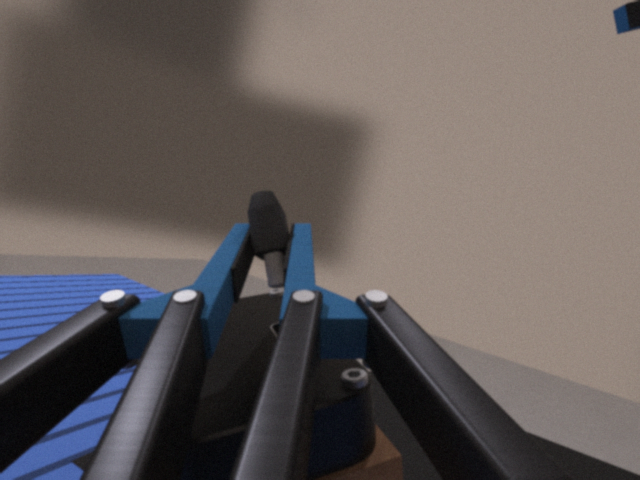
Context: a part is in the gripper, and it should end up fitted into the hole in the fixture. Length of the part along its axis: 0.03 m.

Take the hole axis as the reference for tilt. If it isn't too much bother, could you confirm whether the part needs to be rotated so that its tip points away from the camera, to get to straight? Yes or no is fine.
Yes

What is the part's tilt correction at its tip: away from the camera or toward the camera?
The tip needs 20° away from the camera.

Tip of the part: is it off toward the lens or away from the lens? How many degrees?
Toward the lens, 20°

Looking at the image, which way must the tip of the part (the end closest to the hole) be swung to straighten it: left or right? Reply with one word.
left

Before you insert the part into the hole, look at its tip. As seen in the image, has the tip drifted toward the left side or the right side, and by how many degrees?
The right side, 4 degrees

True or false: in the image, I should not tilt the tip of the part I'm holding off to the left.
False
